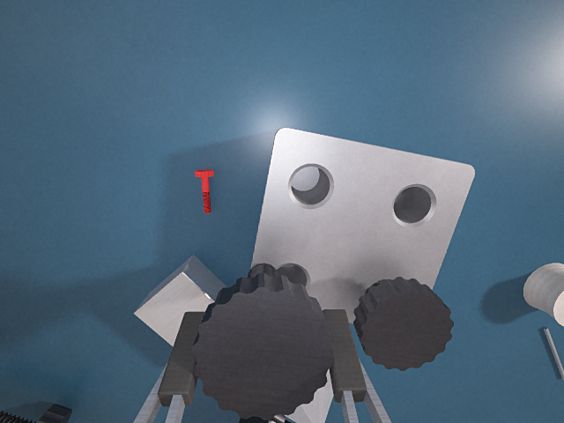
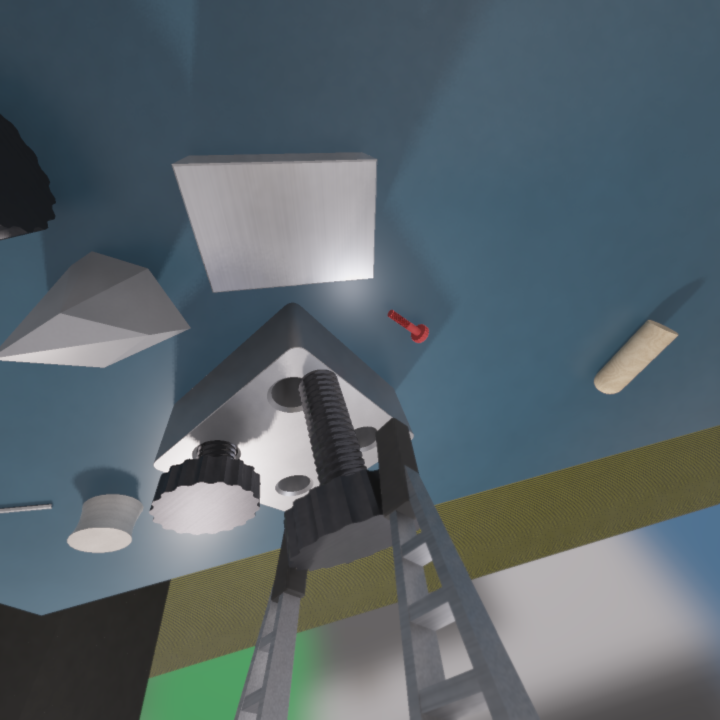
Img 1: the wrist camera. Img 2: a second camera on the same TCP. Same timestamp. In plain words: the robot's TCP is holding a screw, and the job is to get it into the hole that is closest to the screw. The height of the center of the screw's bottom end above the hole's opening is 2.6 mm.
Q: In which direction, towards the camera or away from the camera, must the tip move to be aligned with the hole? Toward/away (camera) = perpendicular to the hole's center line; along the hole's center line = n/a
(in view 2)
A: Away
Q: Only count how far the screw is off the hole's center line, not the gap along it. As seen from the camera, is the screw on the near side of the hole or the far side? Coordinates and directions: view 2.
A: near
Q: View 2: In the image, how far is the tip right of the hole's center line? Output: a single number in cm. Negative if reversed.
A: 1.29
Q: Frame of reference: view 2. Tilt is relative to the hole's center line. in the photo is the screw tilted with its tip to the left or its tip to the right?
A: left
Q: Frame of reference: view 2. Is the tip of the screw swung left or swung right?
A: It's swung left.
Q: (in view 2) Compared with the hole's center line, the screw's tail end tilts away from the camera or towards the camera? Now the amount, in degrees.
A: Away, 7 degrees
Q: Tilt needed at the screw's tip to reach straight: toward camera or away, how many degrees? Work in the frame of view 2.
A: Away, 7°
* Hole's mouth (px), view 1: (289,282)
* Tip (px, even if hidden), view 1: (263,278)
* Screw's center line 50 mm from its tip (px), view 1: (264,321)
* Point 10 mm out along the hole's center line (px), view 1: (290,291)
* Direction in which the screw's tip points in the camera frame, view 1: [-0.07, -0.12, 0.99]
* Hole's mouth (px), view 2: (293,395)
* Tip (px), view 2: (318,382)
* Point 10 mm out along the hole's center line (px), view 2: (293,409)
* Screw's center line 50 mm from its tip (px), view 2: (343,478)
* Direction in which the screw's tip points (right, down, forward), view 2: [-0.29, -0.69, 0.66]
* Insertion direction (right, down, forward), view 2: [-0.21, -0.61, 0.76]
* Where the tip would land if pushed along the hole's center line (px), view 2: (317,378)
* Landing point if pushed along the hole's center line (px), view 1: (263,276)
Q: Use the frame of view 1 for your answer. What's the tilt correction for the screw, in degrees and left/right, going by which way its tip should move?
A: 3° right
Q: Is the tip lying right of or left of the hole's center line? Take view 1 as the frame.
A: Left
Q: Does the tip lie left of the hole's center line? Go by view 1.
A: Yes
